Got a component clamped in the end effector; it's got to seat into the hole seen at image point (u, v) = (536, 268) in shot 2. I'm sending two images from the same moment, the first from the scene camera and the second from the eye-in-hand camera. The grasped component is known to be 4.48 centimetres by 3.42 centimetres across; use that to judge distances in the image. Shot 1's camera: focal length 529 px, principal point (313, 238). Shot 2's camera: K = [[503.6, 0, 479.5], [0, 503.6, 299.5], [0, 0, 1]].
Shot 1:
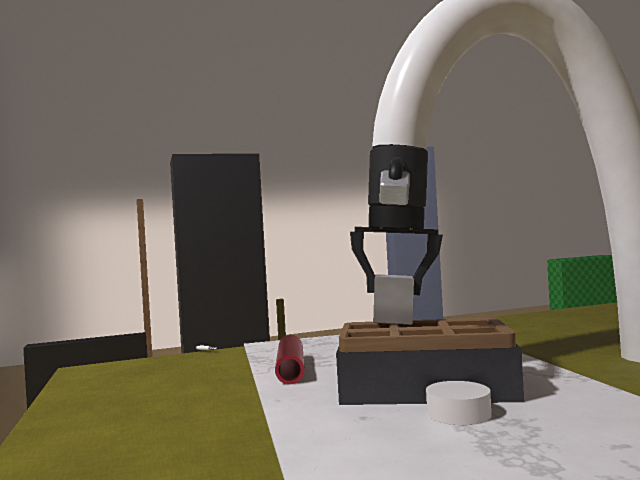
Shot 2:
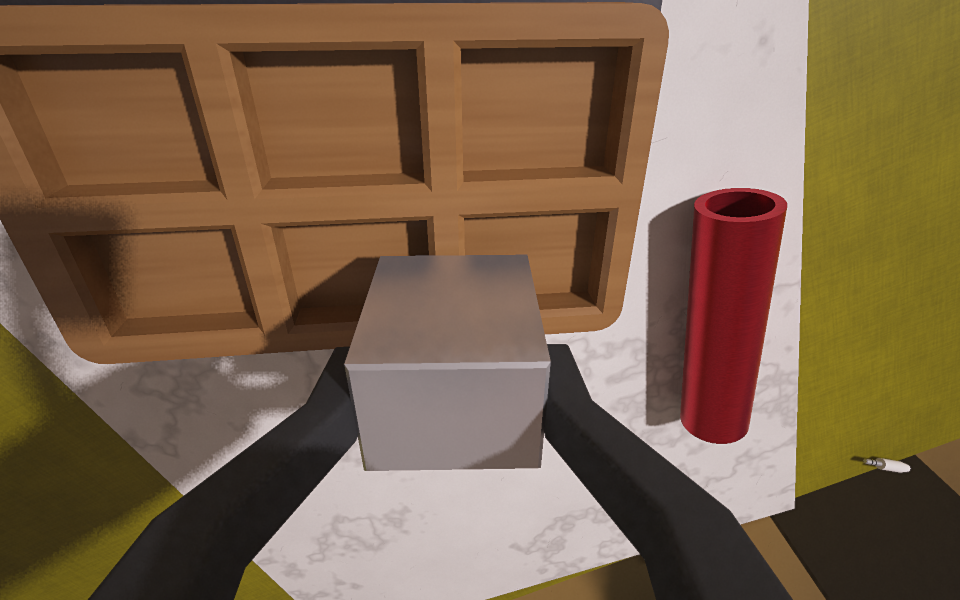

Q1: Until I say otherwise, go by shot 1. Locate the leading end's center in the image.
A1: (392, 321)
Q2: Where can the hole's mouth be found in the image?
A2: (369, 325)
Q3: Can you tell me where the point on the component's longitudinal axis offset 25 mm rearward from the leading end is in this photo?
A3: (393, 300)
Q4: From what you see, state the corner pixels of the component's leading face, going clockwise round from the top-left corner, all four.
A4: (374, 318), (409, 320), (411, 324), (373, 322)
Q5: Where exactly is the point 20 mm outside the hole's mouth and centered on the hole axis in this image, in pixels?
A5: (368, 308)
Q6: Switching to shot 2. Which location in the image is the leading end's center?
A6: (455, 301)
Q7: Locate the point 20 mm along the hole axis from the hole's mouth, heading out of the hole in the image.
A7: (550, 300)
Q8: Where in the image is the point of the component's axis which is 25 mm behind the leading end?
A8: (453, 348)
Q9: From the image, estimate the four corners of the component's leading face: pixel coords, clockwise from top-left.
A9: (384, 257), (523, 256), (519, 340), (394, 342)
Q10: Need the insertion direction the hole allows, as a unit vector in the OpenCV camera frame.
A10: [-0.11, -0.52, 0.85]
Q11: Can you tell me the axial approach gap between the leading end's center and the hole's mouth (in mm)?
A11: 2
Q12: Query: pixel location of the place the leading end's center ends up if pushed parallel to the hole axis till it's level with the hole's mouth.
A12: (455, 297)
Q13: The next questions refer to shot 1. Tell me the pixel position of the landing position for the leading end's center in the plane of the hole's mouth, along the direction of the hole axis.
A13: (392, 323)
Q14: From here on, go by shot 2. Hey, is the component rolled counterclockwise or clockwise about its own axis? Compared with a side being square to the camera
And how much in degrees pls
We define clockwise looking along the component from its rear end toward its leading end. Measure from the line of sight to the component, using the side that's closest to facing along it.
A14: 4° counterclockwise
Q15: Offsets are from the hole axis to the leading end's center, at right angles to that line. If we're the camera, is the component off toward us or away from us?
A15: away from us
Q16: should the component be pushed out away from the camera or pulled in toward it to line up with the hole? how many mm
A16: pulled in toward the camera, 3 mm
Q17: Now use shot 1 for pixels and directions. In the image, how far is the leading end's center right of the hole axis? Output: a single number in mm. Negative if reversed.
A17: 27
